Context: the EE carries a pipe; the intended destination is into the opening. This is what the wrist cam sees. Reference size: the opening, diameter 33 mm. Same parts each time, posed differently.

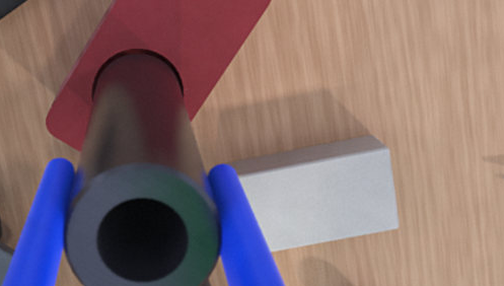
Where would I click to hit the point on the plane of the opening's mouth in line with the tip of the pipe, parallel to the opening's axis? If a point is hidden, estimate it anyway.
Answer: [137, 93]

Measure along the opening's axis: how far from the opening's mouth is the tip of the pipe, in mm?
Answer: Hard to tell when looking along the axis: about 0 to 16 mm. A side view would help.

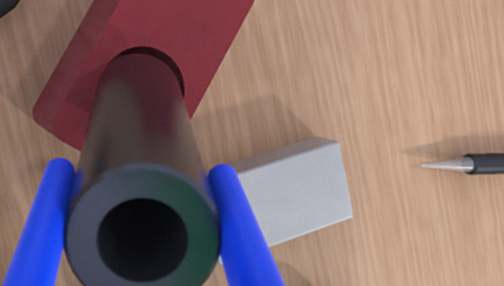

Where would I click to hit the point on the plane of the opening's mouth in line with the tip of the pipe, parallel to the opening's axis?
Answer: [133, 94]

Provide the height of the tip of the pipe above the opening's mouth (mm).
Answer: 5.3 mm
